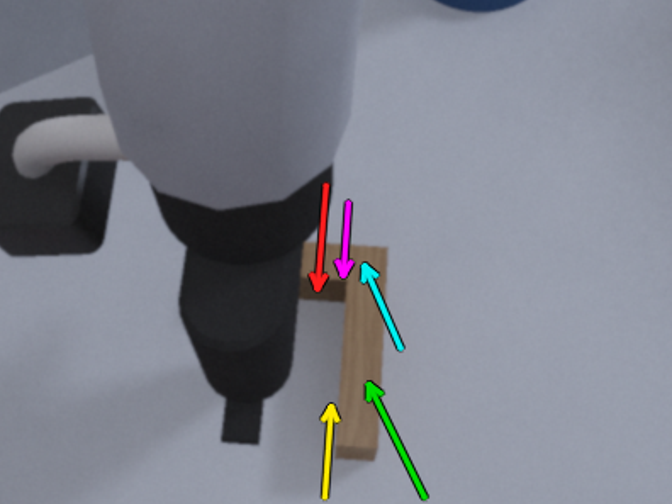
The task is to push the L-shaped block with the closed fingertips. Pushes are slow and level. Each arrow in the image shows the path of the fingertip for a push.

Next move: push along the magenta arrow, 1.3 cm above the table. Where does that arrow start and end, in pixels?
From [348, 202] to [343, 275]

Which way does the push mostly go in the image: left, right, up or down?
down

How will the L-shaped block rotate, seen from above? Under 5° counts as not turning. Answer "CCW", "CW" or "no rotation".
no rotation
